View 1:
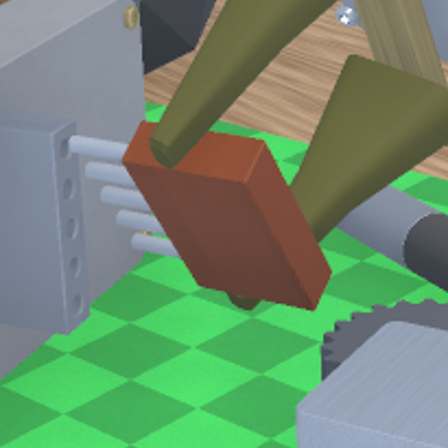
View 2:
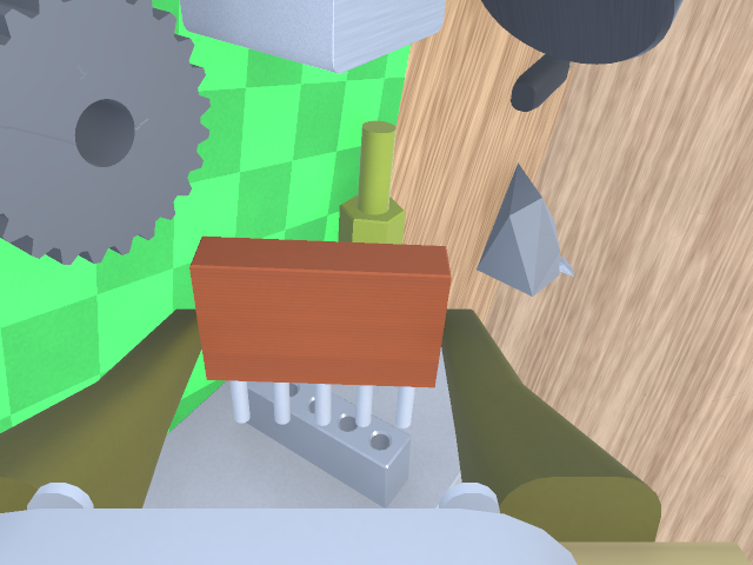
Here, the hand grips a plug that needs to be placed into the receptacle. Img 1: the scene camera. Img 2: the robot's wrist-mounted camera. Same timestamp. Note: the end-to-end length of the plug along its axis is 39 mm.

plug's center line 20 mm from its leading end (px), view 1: (196, 211)
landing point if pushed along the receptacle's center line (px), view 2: (324, 434)
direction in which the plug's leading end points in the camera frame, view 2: [-0.05, 0.80, 0.60]
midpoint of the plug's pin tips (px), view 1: (105, 193)
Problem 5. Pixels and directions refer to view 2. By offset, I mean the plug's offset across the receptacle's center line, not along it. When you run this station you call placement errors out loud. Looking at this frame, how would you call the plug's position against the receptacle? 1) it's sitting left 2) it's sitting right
2
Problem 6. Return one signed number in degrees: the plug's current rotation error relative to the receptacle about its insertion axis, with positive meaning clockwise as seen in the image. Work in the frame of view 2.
-34
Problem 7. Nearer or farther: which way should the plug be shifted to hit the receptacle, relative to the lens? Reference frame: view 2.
Farther
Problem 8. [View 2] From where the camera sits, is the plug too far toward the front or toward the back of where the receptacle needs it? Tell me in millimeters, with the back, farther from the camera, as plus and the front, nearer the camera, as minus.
-8 mm
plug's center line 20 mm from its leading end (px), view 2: (322, 344)
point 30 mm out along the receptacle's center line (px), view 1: (217, 250)
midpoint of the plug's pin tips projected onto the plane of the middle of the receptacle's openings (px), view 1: (83, 190)
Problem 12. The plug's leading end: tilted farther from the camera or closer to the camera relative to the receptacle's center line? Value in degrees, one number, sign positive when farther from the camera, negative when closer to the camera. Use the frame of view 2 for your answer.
-4
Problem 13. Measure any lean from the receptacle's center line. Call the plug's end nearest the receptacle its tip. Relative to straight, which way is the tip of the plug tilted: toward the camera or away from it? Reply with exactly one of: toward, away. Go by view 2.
toward
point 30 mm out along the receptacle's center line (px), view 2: (307, 301)
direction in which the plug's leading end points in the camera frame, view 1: [-0.79, -0.15, 0.59]
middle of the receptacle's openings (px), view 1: (72, 228)
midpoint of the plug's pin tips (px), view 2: (322, 419)
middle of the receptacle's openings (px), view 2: (317, 405)
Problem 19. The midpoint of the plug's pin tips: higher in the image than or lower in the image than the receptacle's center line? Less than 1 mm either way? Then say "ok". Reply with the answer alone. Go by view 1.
higher
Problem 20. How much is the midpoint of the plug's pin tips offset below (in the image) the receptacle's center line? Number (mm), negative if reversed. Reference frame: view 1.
-7
